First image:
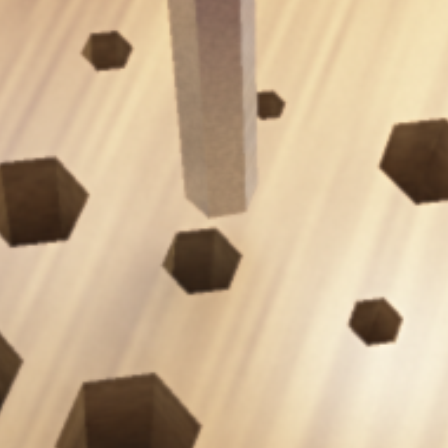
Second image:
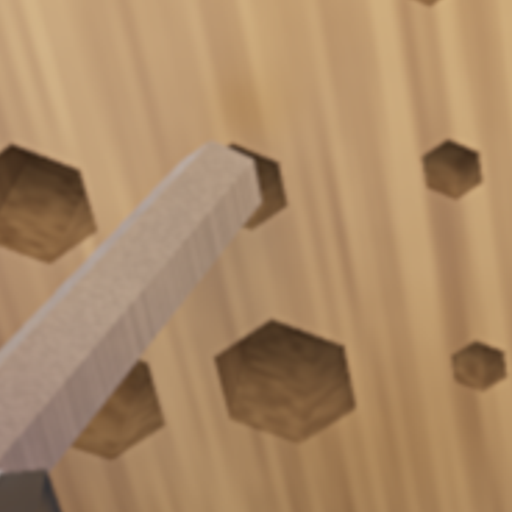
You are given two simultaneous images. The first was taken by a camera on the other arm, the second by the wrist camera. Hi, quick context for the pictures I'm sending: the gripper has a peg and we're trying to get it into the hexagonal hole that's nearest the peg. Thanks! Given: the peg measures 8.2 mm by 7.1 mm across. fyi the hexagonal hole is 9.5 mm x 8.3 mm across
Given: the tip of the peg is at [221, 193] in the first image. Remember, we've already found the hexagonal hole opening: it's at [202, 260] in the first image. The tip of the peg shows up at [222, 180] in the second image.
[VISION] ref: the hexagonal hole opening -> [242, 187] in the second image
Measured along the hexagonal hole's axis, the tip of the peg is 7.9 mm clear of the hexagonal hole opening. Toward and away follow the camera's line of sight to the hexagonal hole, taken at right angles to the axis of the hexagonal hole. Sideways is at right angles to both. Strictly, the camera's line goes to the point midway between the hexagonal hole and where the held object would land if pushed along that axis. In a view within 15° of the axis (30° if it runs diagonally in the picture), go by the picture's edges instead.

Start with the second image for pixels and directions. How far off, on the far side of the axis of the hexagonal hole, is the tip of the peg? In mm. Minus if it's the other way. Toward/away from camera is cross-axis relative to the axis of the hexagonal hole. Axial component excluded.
-4.1

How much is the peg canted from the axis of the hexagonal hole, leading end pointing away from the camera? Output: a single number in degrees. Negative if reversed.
1

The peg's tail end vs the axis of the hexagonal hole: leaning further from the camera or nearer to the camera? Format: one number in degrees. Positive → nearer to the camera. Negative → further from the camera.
1

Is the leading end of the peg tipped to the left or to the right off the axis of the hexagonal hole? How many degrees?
10° right

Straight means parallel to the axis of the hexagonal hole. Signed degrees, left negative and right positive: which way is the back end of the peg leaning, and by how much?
-10°

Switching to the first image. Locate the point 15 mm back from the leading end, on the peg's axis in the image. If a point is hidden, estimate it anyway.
[216, 98]

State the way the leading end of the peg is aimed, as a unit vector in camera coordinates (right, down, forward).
[0.06, 0.52, 0.85]

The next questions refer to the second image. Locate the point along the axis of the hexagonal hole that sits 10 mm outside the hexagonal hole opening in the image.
[228, 234]

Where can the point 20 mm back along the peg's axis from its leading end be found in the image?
[148, 265]

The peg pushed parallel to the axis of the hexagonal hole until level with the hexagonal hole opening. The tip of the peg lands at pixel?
[233, 145]

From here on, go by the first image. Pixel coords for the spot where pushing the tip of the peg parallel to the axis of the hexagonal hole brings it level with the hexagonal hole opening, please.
[216, 229]

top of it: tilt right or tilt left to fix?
right

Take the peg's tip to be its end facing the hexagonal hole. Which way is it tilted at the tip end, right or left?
right
